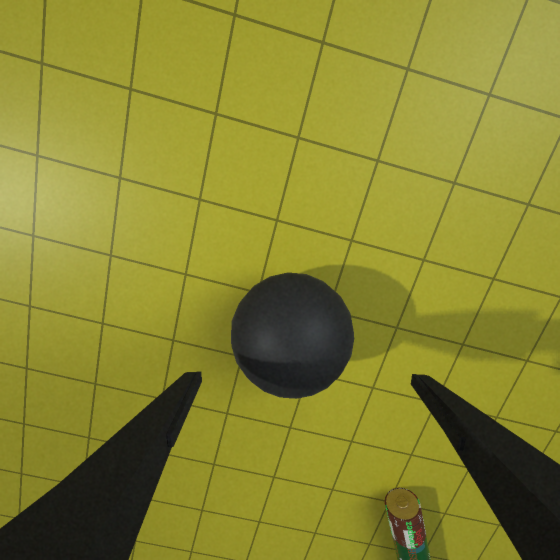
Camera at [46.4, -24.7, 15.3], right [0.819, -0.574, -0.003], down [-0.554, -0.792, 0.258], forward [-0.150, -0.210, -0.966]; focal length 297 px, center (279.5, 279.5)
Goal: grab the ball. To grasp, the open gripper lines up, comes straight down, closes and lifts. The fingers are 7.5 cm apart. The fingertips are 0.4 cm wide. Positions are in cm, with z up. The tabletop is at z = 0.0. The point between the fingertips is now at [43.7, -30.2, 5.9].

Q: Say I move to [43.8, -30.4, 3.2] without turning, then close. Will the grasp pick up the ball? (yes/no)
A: yes
